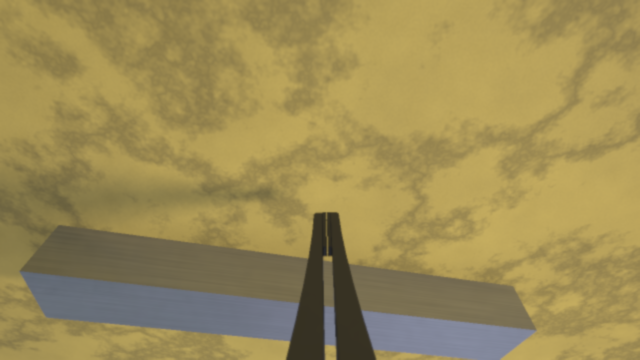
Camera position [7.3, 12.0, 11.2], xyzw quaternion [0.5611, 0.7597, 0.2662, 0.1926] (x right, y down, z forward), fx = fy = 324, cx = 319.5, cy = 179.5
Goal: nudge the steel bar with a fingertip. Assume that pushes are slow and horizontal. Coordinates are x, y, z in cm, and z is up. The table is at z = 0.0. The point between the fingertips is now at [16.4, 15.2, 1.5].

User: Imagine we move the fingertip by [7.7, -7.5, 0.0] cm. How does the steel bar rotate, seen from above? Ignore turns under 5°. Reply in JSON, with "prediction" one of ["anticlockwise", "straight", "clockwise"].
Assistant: {"prediction": "anticlockwise"}

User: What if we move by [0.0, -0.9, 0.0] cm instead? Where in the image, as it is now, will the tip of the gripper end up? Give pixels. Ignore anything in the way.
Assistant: [306, 212]

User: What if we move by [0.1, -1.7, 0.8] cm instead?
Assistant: [285, 223]

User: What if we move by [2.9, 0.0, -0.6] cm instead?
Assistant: [307, 248]

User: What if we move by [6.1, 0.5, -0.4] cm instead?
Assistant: [300, 289]

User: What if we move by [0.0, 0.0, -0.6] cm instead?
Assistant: [326, 205]

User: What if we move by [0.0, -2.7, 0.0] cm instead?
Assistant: [263, 202]

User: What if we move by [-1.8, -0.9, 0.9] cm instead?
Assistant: [318, 194]
